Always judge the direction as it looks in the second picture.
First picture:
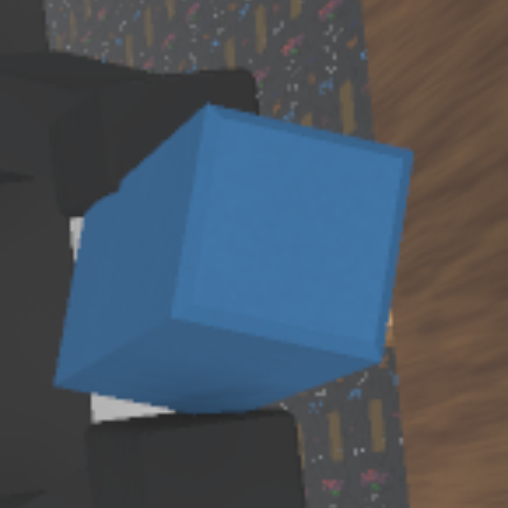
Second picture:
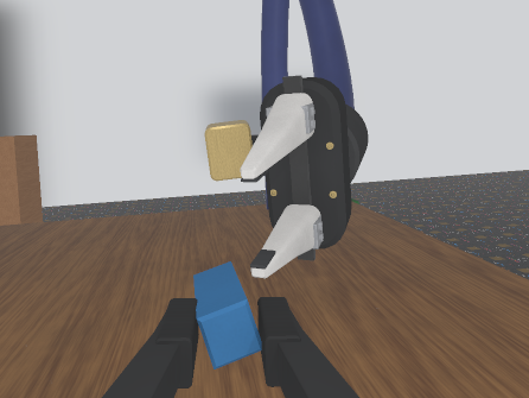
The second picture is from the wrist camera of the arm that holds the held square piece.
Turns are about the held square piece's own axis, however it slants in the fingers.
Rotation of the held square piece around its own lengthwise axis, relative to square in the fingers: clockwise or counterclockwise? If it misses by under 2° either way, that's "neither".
Counterclockwise
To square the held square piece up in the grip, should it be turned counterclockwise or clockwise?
Clockwise
